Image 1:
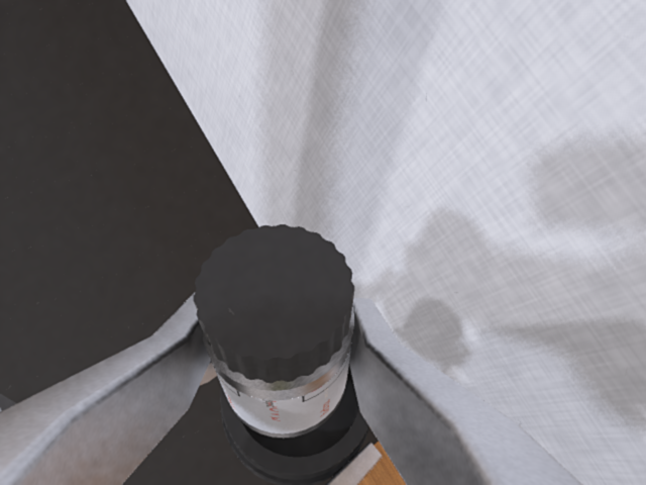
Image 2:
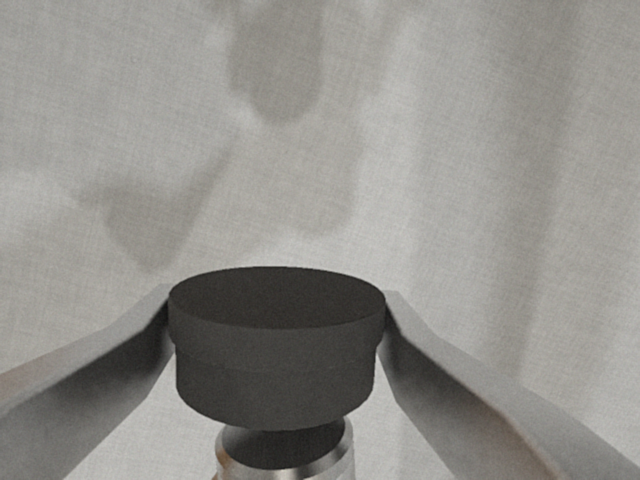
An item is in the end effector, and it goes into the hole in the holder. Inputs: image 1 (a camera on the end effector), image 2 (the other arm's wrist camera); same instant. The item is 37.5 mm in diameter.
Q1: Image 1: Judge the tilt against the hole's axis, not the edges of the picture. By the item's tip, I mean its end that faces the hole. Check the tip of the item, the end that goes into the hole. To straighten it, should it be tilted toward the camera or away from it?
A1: Away from it
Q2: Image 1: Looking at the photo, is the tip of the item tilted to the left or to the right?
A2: To the right.
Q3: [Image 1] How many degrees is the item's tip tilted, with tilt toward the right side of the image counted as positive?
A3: 3°
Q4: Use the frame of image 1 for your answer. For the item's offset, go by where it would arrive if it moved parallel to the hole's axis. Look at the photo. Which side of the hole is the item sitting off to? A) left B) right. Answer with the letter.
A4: A
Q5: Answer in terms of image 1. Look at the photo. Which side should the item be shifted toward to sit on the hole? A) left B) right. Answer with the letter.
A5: B
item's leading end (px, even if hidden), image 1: [286, 376]
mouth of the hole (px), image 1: [298, 388]
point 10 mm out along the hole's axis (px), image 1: [299, 379]
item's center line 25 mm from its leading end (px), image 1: [281, 340]
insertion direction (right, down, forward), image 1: [-0.07, 0.55, 0.83]
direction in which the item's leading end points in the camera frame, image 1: [-0.01, 0.63, 0.78]
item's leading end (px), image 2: [284, 427]
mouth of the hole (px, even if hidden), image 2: [277, 374]
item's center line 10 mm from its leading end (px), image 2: [286, 459]
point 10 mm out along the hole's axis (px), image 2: [275, 407]
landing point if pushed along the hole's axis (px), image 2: [285, 380]
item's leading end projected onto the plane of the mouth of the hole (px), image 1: [286, 388]
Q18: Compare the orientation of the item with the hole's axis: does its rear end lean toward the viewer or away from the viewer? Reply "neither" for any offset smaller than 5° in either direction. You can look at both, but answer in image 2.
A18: neither
